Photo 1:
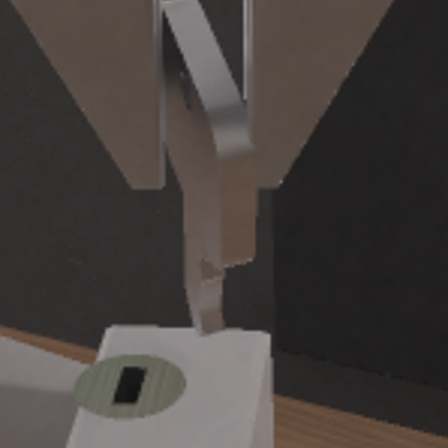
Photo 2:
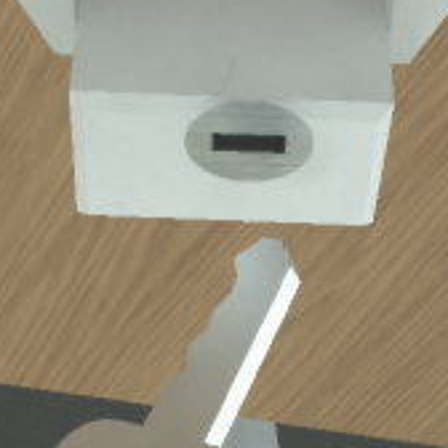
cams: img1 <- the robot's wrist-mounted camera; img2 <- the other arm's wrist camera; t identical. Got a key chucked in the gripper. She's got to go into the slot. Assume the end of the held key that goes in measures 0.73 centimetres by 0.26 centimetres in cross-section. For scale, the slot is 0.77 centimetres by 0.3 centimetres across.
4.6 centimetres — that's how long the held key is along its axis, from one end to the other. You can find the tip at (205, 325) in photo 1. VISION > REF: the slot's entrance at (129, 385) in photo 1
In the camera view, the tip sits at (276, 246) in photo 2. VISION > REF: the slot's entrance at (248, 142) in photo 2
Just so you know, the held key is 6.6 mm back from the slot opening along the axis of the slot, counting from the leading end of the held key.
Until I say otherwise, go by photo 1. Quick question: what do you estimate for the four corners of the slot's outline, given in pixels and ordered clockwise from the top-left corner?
(123, 367), (147, 368), (136, 405), (111, 404)
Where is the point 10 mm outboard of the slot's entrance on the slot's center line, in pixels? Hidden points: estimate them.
(124, 313)
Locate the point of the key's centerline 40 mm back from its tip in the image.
(203, 99)
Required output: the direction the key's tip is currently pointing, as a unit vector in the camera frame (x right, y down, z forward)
[0.01, 0.66, 0.75]
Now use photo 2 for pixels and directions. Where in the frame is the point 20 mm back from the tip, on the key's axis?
(193, 411)
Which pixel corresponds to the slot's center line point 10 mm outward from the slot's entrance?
(247, 222)
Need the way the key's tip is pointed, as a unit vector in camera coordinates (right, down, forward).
[0.42, -0.71, 0.57]
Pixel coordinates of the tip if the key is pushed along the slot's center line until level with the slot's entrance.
(276, 195)
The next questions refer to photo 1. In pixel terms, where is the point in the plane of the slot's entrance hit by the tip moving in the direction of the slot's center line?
(208, 372)
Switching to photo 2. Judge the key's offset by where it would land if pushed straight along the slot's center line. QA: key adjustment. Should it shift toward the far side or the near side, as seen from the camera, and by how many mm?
Near side, 9.1 mm
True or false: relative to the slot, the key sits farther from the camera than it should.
True
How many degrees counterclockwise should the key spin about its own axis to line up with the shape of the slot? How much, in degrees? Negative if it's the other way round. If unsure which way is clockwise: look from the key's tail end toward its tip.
-24
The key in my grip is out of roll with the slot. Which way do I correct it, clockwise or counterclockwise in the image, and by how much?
Clockwise, by 24°.
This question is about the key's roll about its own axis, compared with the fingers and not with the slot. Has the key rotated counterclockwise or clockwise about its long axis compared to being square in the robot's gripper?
Counterclockwise
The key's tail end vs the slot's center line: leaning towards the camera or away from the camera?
Away
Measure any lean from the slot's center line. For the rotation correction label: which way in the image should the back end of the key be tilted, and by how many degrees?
Right, 24°
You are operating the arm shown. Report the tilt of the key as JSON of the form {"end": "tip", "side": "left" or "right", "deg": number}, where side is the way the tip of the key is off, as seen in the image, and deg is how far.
{"end": "tip", "side": "right", "deg": 24}
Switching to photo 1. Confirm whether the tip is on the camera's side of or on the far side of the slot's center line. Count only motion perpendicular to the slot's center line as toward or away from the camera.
Far side
